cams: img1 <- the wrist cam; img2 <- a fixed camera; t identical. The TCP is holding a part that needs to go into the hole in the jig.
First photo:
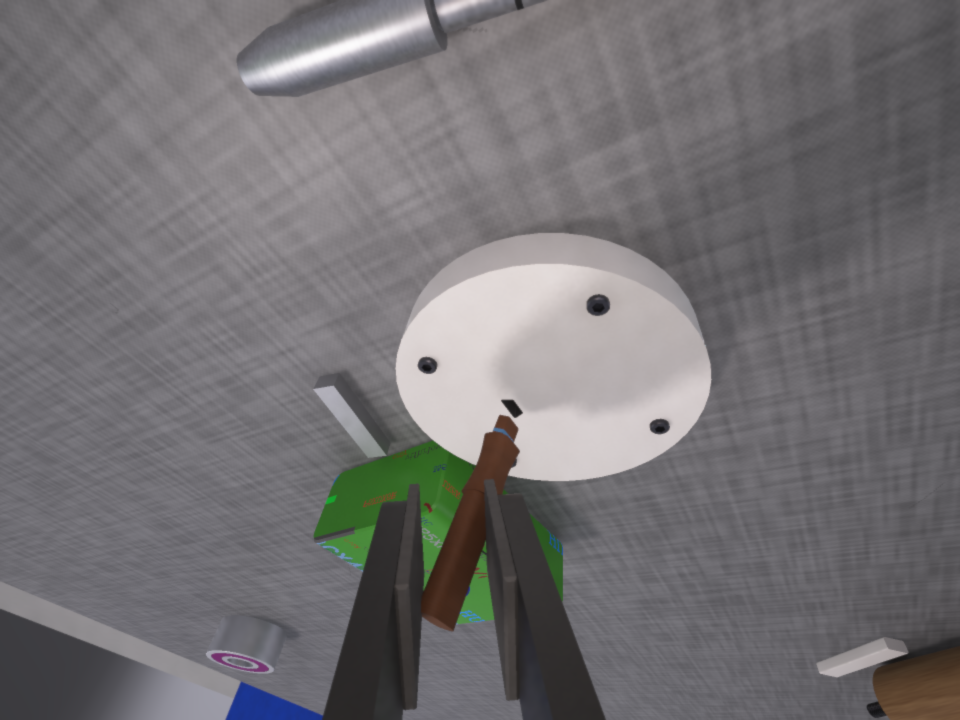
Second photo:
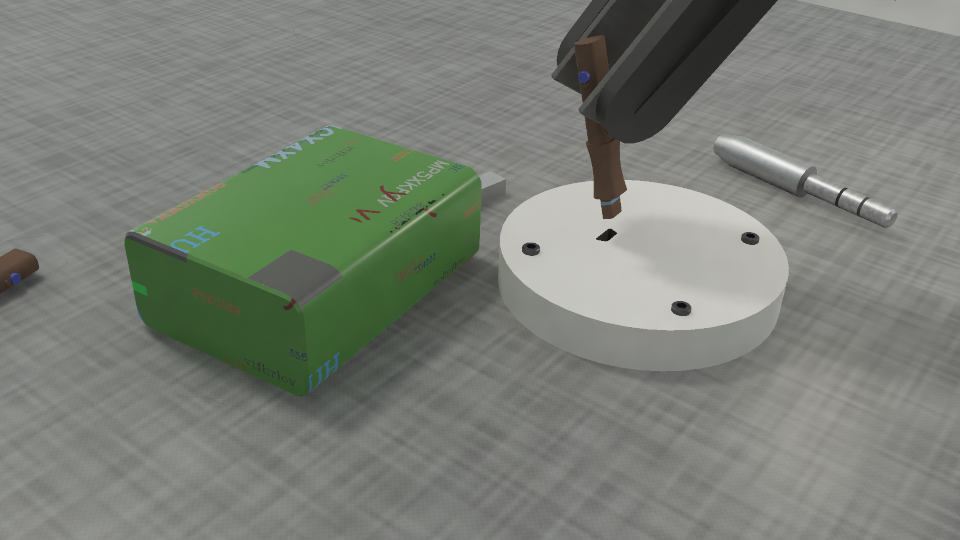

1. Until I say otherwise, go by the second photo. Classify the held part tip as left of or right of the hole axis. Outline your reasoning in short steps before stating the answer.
Tip at [613, 214], hole at [607, 235]
Gap along the axis ≈ 6.0 mm
Pushed straight in, it lands at [610, 234]
Its miss has a component of 3.3 px right
Scale that way ≈ 3.72 px/mm
Offset = 3.3 / 3.72 = 0.9 mm
Answer: right
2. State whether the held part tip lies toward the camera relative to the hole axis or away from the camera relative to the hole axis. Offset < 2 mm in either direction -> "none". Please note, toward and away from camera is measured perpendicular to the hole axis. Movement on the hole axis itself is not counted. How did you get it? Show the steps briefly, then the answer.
The second photo: tip at [613, 214], hole at [607, 235]
The first photo: tip at [510, 422], hole at [512, 407]
Let g be the gap along the axis, d the offset away from the second photo's camera, and s the offset to the right in the second photo
s ≈ 0.9 mm
In the second photo it looks 5.7 mm out along the axis: 0.87 g + 0.5 d = 5.7
In the first photo it looks -0.3 mm across the axis (right is positive): -0.84 d + 0.54 s = -0.3
Solving: g = 6.0 mm, d = 0.9 mm
Answer: none
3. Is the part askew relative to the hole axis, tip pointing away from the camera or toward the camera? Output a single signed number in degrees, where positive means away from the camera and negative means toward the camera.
-7
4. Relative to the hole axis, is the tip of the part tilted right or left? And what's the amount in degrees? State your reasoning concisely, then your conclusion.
Tip at [613, 214]
30 mm back along its center line: [598, 106]
If it were straight, that would be at [626, 110]
The difference has a component of 28.3 px left
At about 3.98 px/mm, that's 28.3 / 3.98 = 7.1 mm
Its tail end leans asin(7.1 / 30) = 14° that way, so its tip points right
Answer: right, 14°
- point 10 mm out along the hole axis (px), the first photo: [509, 438]
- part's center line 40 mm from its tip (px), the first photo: [448, 584]
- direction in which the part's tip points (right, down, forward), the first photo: [0.35, -0.73, 0.59]
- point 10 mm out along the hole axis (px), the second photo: [611, 202]
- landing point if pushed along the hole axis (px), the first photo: [511, 404]
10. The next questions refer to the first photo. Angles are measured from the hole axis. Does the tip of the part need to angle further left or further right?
Further left
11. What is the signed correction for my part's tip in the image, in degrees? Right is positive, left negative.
-13°
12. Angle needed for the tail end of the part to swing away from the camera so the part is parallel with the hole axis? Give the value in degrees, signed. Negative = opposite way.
-8
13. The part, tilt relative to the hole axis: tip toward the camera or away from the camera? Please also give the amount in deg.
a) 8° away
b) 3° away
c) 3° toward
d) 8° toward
d
